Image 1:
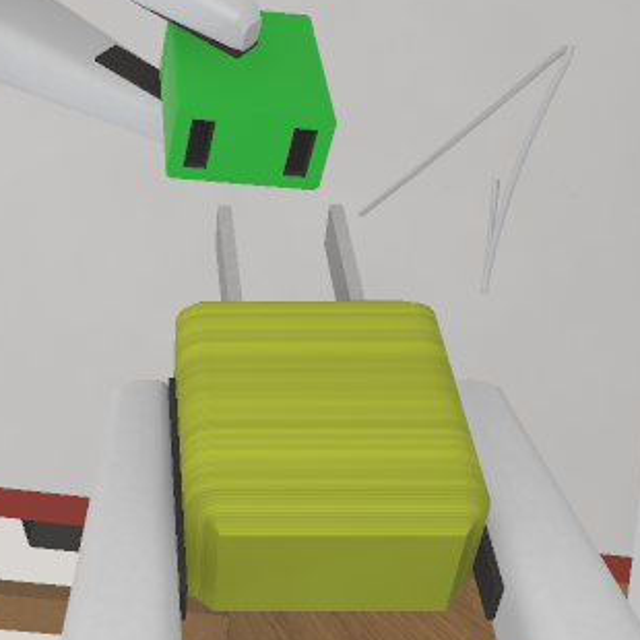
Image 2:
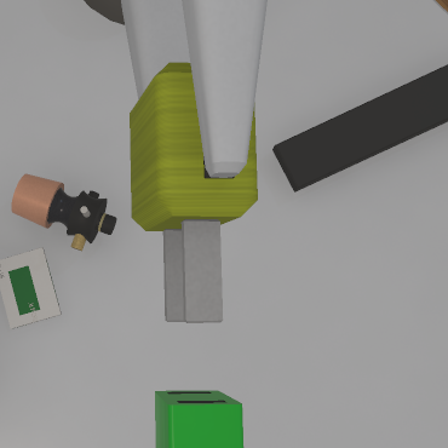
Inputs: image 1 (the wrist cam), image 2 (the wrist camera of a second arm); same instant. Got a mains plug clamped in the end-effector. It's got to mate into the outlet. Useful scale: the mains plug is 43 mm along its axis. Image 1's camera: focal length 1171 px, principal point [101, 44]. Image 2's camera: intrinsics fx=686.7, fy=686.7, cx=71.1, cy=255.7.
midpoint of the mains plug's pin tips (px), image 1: [277, 222]
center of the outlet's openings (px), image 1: [249, 148]
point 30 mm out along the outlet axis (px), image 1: [277, 336]
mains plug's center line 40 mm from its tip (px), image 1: [330, 541]
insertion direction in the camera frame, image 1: [0.01, -0.57, 0.82]
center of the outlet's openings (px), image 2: [195, 397]
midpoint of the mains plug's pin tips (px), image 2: [192, 322]
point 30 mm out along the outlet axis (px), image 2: [190, 223]
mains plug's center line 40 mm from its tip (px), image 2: [186, 100]
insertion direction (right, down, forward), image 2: [0.01, 1.00, -0.08]
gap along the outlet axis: 13 mm
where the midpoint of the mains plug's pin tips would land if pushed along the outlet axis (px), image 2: [194, 395]
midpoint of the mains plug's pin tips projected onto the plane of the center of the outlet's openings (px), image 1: [266, 151]
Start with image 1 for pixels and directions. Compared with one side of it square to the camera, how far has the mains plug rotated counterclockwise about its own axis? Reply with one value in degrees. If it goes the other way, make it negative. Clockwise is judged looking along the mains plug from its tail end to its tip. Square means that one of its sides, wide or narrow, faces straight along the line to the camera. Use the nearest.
-11.0
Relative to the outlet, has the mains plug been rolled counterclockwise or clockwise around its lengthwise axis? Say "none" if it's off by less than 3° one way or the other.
counterclockwise
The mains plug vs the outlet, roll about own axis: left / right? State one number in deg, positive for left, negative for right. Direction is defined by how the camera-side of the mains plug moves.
6.8
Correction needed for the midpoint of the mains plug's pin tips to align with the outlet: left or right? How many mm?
left, 2 mm
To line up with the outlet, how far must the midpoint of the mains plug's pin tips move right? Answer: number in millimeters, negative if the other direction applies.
-2
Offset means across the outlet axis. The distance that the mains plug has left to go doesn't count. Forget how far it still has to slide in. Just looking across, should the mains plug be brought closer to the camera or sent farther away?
closer
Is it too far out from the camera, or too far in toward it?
Too far out from the camera, 1 mm.
